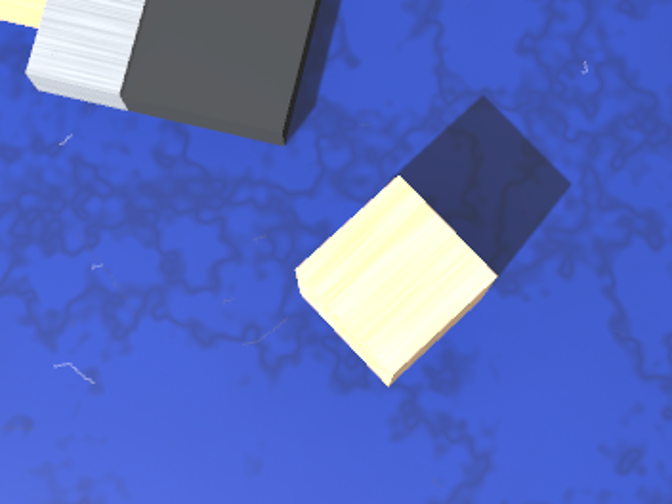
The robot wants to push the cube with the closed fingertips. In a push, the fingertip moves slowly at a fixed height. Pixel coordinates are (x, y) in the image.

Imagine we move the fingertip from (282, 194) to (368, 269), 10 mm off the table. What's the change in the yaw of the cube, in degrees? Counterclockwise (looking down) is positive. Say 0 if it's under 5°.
0
